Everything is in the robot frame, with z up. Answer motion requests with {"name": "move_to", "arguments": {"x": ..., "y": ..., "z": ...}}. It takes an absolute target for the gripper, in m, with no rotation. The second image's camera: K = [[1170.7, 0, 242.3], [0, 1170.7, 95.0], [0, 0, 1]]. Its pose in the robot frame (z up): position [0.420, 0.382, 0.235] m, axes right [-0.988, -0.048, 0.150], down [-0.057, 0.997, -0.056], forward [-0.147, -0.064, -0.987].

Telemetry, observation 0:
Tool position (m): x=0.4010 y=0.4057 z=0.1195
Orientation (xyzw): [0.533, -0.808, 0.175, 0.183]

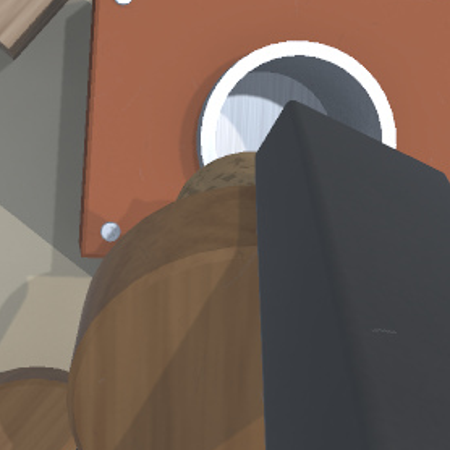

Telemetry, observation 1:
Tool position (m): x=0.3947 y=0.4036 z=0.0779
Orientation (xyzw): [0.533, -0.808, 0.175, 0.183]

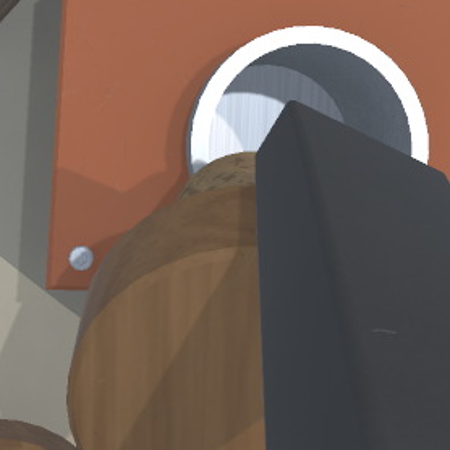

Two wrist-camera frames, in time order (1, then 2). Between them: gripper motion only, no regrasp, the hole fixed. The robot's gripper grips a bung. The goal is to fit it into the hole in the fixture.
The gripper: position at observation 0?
x=0.4010 y=0.4057 z=0.1195

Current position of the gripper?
x=0.3947 y=0.4036 z=0.0779

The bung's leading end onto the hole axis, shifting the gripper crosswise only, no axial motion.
{"name": "move_to", "arguments": {"x": 0.3846, "y": 0.3909, "z": 0.0779}}

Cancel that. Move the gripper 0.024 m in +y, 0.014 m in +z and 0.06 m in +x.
{"name": "move_to", "arguments": {"x": 0.4547, "y": 0.4276, "z": 0.0919}}
